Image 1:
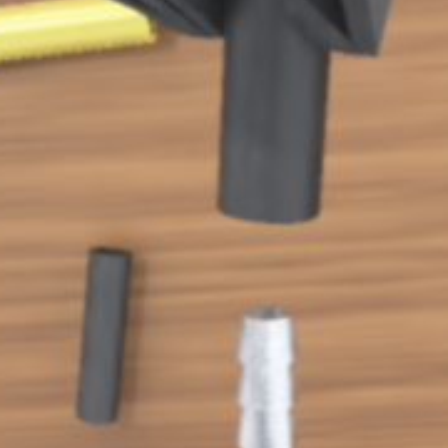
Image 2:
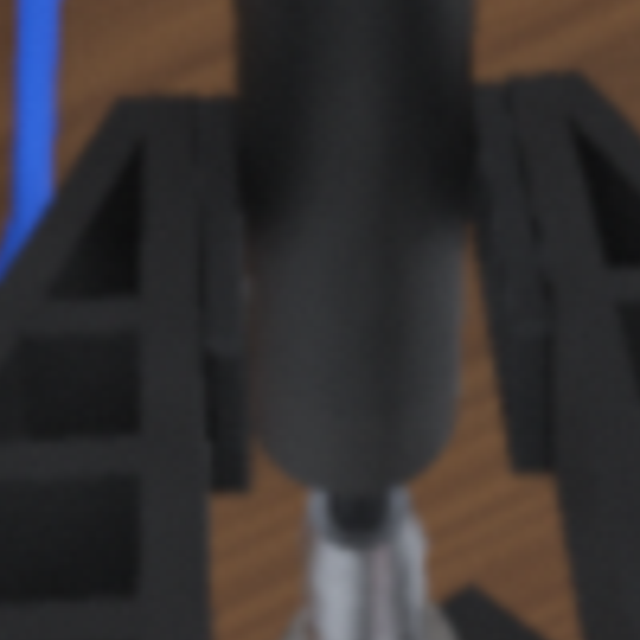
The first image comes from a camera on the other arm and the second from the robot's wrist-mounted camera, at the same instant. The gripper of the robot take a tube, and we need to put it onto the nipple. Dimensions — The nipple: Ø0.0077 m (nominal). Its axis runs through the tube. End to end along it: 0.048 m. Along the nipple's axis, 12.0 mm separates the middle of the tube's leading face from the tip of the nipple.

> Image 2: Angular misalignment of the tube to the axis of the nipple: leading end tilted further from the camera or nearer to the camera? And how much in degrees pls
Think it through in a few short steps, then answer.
If it were straight, the tube would be seen about 28° from end-on
It's seen about 31° from end-on
Its tail end leans 31 - 28 = 3° further from the camera, so its leading end points nearer to the camera
=> nearer, 3 degrees
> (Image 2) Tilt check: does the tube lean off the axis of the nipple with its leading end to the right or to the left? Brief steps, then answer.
Leading end at (353, 405)
30 mm back along its center line: (354, 86)
If it were straight, that would be at (338, 116)
The difference has a component of 17.3 px to the right
At about 20.19 px/mm, that's 17.3 / 20.19 = 0.9 mm
Its tail end leans asin(0.9 / 30) = 2° that way, so its leading end points to the left
=> left
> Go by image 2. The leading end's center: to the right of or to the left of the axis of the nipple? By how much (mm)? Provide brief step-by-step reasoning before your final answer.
Leading end at (353, 405), nipple at (359, 505)
Gap along the axis ≈ 12.0 mm
Pushed straight on, it lands at (359, 502)
Its miss has a component of 0.1 px to the right
Scale that way ≈ 16.96 px/mm
Offset = 0.1 / 16.96 = 0.0 mm
=> 0.0 mm
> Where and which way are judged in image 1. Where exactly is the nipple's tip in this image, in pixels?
(267, 312)
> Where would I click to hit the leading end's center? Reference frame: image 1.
(268, 212)
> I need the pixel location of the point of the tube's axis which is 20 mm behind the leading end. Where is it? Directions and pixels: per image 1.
(278, 31)
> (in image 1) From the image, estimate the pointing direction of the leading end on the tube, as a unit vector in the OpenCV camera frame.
[-0.07, 0.94, 0.33]
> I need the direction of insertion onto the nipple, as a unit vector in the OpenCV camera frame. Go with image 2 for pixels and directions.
[0.00, 0.66, 0.75]
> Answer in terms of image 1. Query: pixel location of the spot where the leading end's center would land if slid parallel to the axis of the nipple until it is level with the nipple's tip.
(268, 312)
